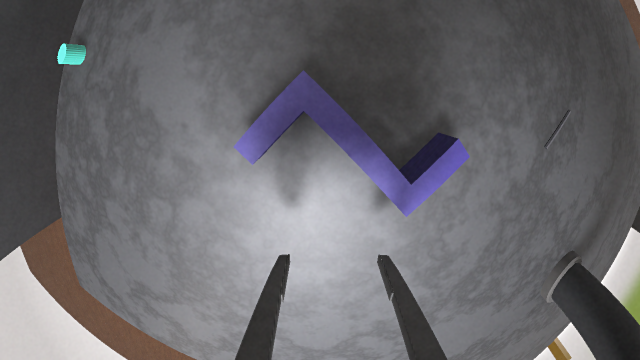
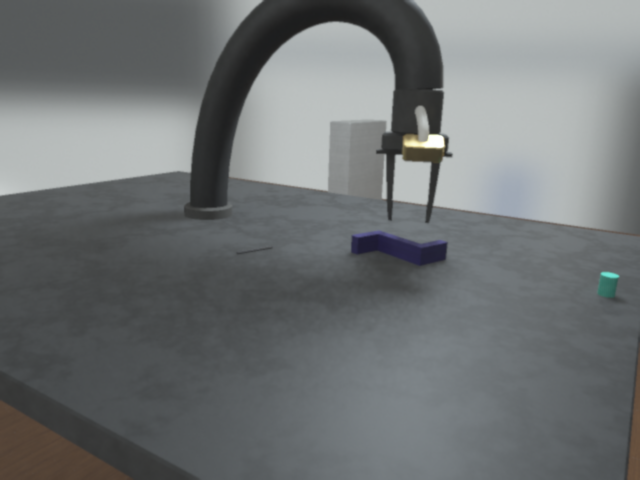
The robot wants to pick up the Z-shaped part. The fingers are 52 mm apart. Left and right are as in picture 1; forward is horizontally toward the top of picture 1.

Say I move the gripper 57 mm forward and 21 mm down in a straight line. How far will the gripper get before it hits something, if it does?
About 36 mm
